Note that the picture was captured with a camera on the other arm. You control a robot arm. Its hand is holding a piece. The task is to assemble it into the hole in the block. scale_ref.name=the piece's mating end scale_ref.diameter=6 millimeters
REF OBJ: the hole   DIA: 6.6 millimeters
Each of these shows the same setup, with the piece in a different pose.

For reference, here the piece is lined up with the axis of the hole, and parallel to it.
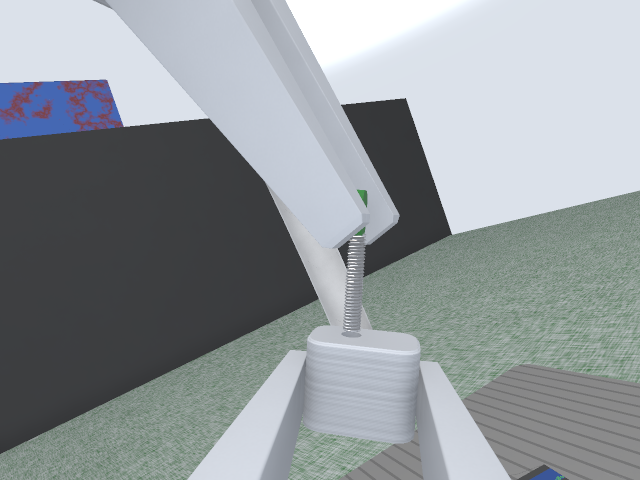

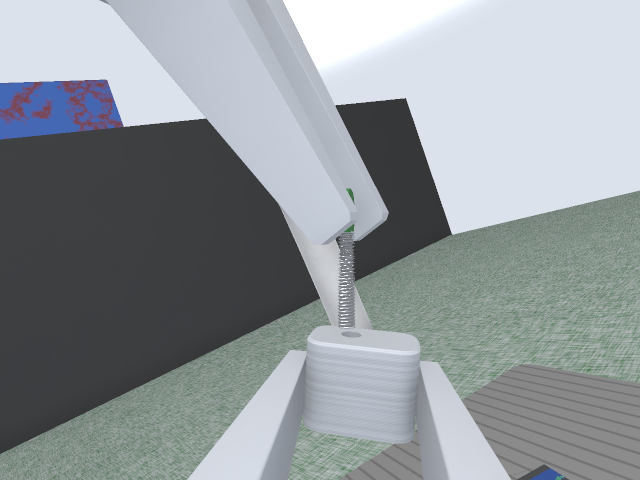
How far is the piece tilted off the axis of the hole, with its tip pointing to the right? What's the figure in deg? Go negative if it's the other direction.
+4

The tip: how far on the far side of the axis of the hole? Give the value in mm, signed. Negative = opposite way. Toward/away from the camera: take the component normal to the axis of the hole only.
+0.8
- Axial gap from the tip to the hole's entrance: 2.0 mm

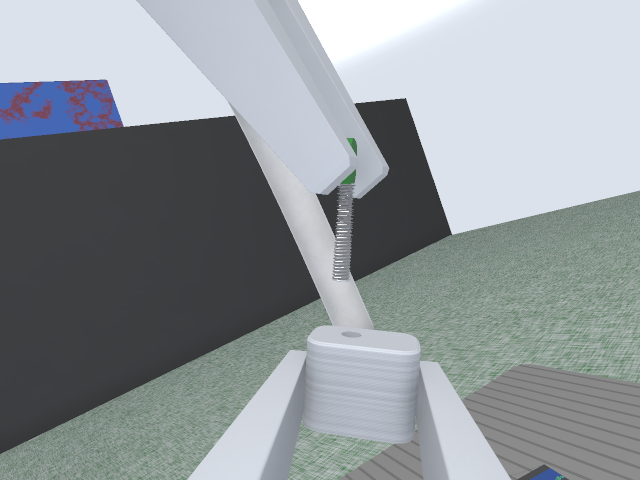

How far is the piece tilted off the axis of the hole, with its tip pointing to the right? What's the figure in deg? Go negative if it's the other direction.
0

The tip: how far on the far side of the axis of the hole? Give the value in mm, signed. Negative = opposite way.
+1.3
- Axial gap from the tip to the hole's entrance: 17.5 mm

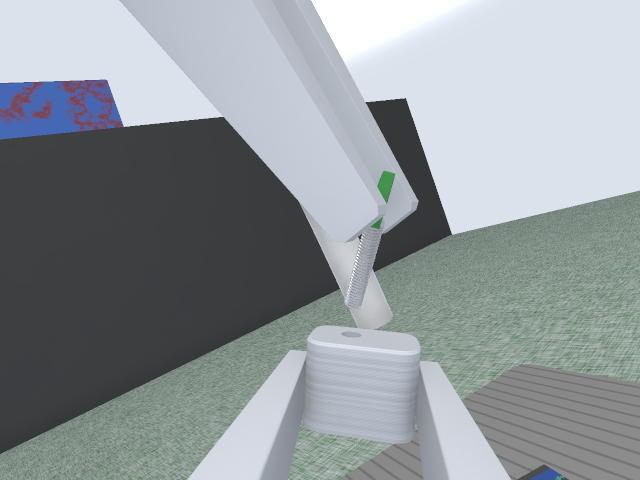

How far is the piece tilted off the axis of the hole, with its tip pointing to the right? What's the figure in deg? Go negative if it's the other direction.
-10

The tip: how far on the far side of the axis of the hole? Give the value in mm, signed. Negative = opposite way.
+2.6
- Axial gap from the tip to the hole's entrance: 9.7 mm

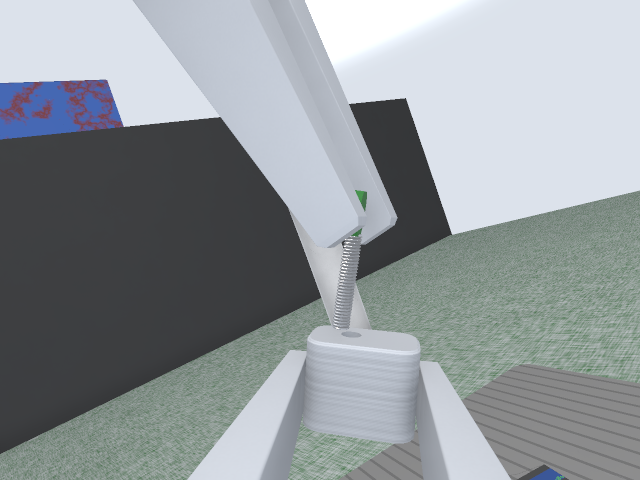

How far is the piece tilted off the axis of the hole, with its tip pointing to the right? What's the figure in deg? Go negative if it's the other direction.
-4

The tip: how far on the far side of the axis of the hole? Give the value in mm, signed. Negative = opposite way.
+1.9
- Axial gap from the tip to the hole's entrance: 1.6 mm

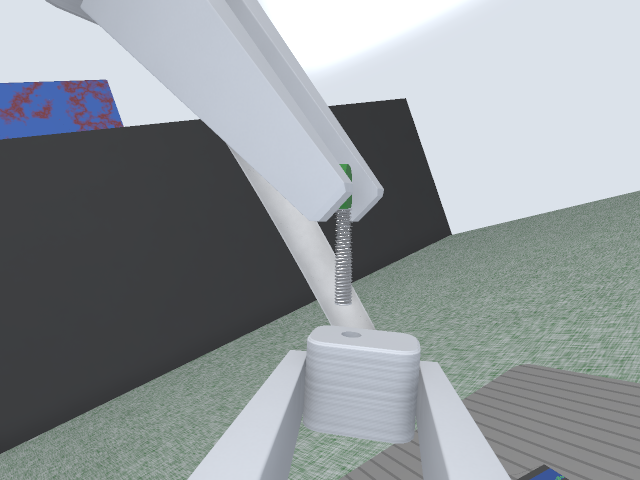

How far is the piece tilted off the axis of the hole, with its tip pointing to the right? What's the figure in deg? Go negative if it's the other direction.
+3

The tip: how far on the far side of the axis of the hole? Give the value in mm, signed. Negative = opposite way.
+1.5
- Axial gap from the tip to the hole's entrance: 9.6 mm

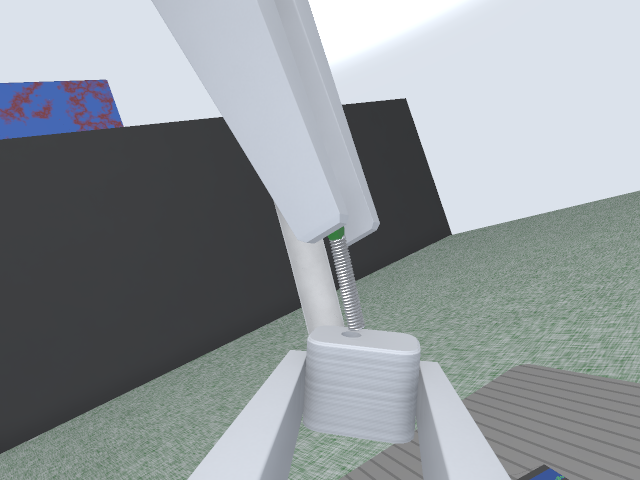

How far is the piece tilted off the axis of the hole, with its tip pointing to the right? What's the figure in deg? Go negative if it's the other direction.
+15

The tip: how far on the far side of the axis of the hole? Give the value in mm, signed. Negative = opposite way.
+5.1
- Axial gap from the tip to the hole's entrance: 0.9 mm

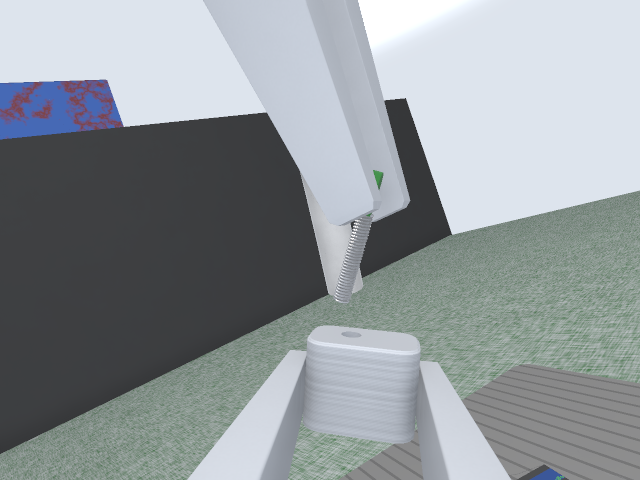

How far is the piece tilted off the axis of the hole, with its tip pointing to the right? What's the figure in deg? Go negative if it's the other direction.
-12

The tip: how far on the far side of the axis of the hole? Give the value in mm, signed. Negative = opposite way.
+8.5
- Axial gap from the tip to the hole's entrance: 9.4 mm
